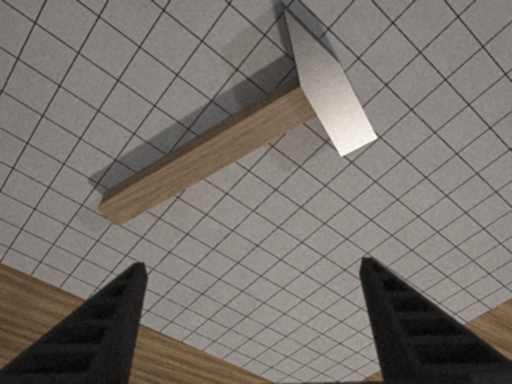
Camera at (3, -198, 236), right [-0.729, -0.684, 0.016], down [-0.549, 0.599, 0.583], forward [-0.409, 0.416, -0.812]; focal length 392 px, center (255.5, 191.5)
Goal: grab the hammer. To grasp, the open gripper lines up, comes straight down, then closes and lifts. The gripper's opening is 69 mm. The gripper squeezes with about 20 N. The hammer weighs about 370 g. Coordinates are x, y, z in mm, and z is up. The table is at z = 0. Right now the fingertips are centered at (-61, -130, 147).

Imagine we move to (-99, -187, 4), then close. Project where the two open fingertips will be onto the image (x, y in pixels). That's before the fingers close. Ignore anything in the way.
(304, 71) and (419, 69)

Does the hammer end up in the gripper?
No.
